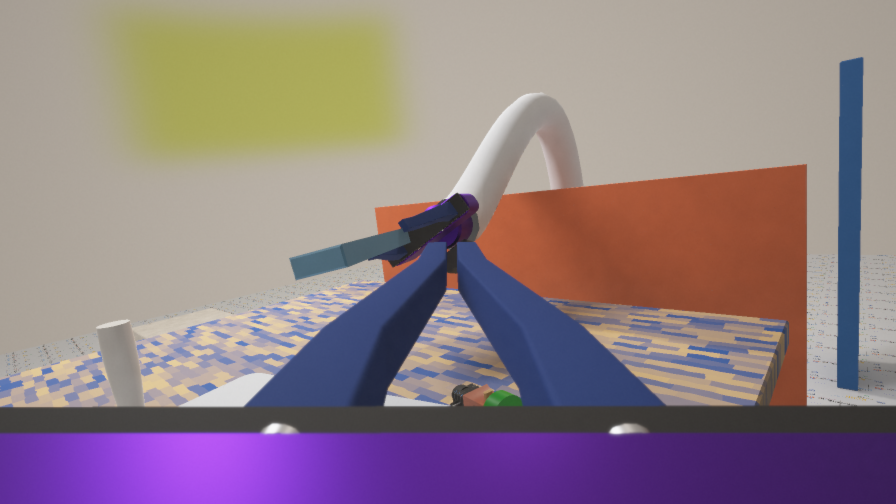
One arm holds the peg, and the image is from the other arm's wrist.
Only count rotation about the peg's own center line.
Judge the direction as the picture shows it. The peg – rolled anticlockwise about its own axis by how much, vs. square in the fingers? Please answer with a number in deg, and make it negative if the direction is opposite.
-22.2
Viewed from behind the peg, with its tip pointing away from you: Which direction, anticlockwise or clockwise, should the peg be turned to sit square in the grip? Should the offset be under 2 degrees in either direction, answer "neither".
Clockwise
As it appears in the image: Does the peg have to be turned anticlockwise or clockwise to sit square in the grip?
Anticlockwise
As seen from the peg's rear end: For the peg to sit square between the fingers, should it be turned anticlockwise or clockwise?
Clockwise
